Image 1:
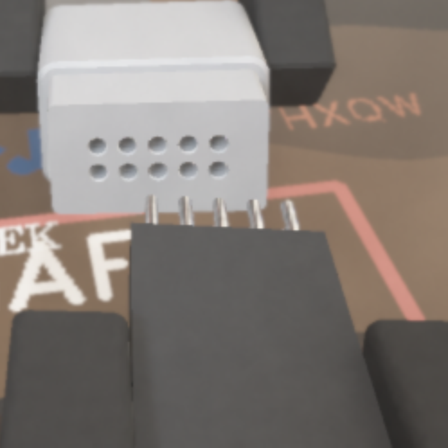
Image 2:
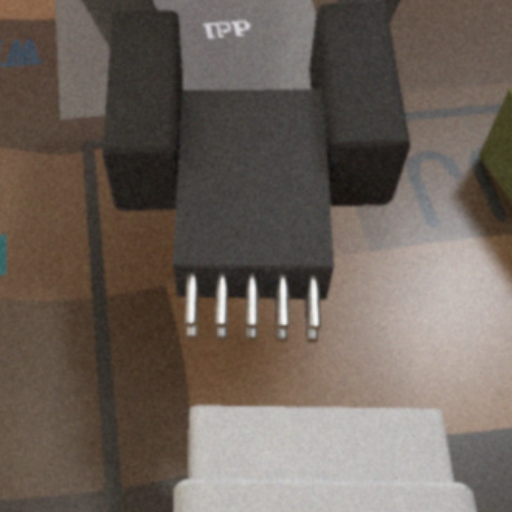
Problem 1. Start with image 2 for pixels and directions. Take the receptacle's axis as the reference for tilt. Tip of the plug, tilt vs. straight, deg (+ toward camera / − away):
2°

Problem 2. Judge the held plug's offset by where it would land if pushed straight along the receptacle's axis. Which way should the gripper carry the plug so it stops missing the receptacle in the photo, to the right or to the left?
It should carry it to the right.

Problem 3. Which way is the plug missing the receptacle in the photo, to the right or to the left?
It's missing it to the left.

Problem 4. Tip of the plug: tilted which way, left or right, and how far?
2° to the left

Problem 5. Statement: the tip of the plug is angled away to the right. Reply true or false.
false

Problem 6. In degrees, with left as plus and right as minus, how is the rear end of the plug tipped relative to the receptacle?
-2°
